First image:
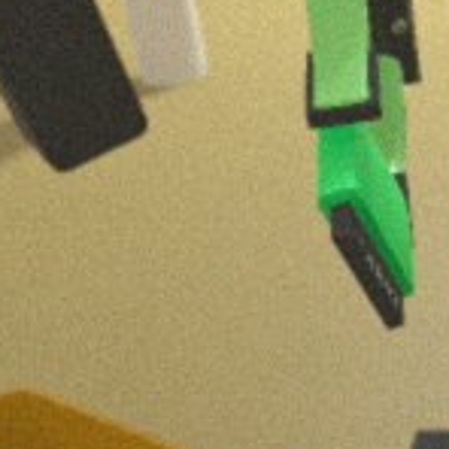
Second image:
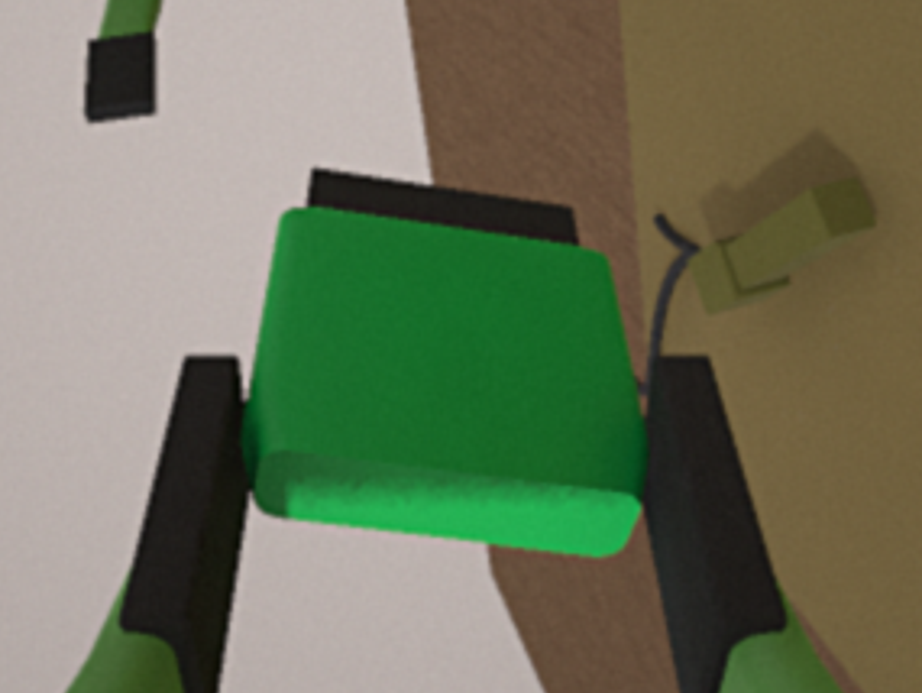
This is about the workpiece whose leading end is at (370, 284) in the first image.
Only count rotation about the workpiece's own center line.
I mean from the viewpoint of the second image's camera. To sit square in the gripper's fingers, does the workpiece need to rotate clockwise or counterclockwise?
counterclockwise

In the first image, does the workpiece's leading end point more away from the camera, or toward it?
toward

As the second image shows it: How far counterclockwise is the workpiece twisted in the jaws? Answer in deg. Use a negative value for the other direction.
-10.7
